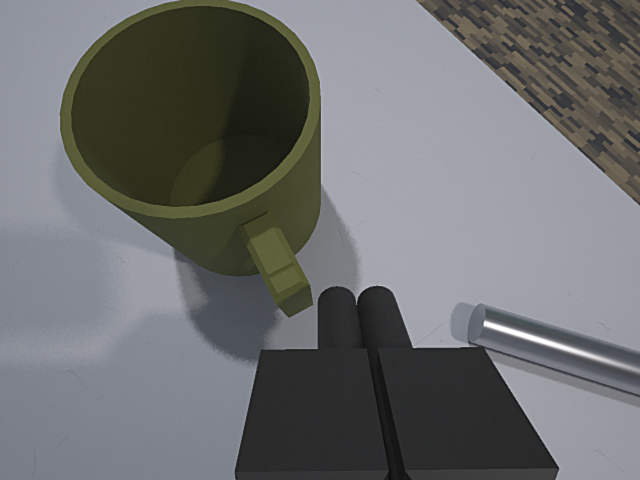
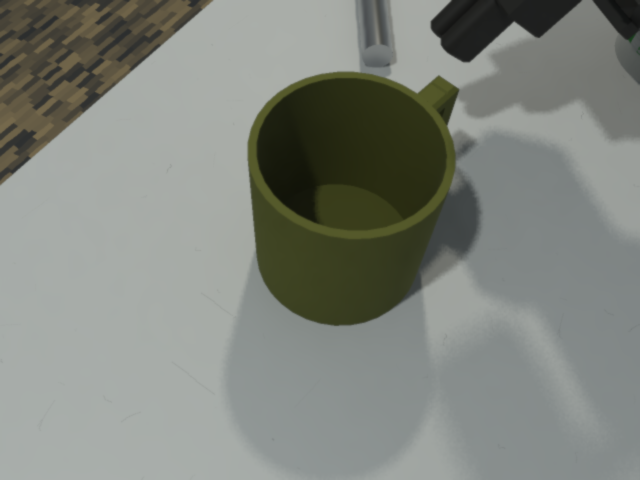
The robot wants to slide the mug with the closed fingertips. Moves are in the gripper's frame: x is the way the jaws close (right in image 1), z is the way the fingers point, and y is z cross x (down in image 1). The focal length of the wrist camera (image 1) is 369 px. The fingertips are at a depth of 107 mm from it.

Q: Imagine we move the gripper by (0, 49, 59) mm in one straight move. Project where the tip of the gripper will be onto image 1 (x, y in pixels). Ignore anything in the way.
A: (341, 330)

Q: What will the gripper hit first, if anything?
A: The table

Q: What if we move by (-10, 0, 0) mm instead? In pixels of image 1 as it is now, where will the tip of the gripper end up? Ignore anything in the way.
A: (321, 315)

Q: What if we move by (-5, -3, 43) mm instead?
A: (333, 247)

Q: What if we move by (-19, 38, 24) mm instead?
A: (298, 363)

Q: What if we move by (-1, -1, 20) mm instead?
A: (347, 279)

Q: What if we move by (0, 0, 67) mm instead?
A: (341, 230)

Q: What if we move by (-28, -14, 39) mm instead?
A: (271, 222)

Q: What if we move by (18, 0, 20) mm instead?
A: (402, 280)
